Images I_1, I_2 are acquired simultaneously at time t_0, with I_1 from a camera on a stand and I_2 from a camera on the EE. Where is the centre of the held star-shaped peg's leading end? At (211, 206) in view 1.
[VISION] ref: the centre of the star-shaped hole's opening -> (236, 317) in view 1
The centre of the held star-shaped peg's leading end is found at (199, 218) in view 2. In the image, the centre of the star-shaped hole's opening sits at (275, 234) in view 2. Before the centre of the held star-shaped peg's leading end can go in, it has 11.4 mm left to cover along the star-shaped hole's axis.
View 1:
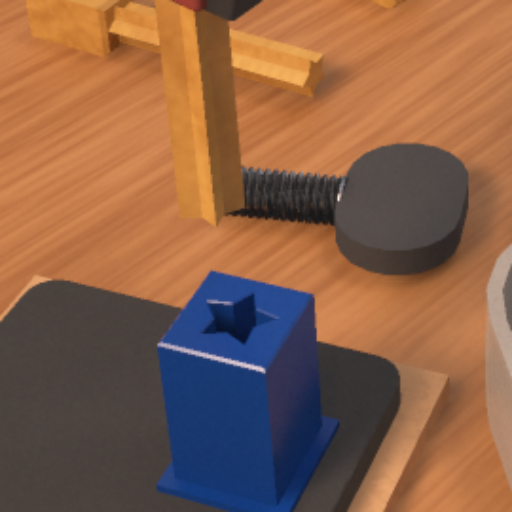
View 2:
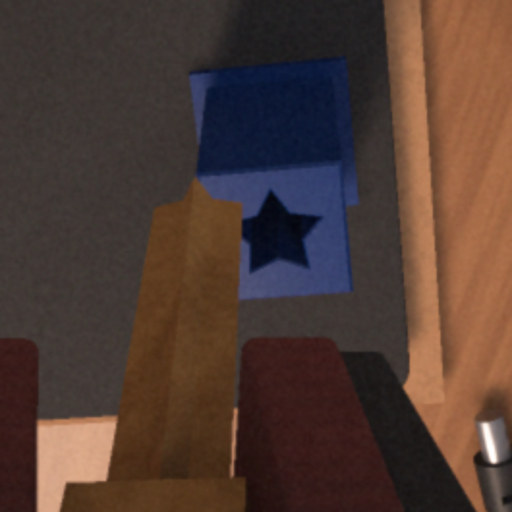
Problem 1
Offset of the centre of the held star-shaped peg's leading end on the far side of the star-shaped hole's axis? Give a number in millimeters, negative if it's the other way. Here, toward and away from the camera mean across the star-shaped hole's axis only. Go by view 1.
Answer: 11.2

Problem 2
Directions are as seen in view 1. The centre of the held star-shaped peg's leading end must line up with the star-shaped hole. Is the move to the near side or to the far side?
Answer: near side
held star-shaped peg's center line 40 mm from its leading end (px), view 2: (174, 453)
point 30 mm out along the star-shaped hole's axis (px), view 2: (276, 384)
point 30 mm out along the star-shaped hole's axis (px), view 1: (219, 142)

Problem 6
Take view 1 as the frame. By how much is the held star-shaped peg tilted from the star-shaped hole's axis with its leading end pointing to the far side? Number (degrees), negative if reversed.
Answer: 0
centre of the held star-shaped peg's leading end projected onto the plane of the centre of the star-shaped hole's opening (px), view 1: (217, 268)
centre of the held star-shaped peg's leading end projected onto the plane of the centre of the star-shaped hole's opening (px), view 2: (204, 171)

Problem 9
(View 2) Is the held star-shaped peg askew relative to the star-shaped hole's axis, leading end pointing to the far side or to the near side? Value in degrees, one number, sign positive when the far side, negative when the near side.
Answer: 0
